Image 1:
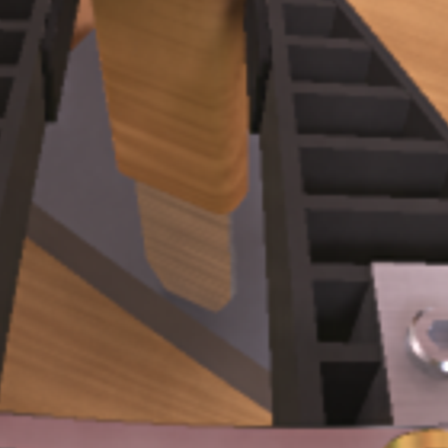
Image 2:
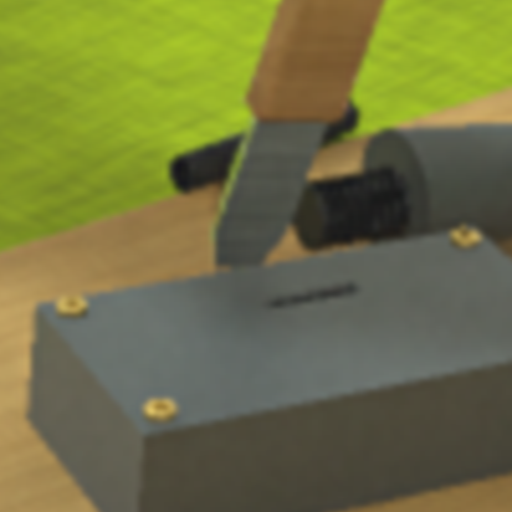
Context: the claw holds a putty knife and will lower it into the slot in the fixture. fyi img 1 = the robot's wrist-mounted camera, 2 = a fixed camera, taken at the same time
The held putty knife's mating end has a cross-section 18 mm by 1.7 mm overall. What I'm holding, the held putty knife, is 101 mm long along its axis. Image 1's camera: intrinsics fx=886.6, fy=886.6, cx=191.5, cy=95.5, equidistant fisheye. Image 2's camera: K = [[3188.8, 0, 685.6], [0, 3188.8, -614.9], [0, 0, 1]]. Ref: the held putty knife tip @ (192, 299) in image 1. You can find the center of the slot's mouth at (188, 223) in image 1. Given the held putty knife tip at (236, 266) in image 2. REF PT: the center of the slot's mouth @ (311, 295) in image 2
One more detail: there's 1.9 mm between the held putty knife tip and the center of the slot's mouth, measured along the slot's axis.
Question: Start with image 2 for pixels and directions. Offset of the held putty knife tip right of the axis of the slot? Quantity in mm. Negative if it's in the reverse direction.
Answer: -15.7

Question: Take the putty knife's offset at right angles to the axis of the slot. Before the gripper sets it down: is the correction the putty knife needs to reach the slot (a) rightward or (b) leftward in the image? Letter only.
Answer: a

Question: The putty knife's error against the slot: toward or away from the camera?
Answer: Away

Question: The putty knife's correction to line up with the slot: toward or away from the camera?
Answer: Toward

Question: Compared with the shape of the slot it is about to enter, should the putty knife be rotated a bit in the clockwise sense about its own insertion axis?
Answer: Yes

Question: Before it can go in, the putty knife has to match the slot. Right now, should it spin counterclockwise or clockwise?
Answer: clockwise

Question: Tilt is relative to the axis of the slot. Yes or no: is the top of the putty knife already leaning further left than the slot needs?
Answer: no

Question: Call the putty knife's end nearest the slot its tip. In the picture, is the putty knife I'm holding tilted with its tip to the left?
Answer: Yes
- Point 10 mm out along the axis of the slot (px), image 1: (190, 201)
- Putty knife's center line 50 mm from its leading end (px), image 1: (176, 115)
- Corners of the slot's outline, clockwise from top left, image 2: (265, 299), (351, 284), (357, 290), (271, 306)
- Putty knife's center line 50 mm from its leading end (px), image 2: (315, 47)
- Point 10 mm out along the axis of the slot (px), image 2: (316, 249)
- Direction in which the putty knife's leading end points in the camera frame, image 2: [-0.34, 0.93, 0.15]
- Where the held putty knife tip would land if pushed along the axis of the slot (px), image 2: (235, 274)
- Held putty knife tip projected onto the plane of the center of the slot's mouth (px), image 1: (191, 303)
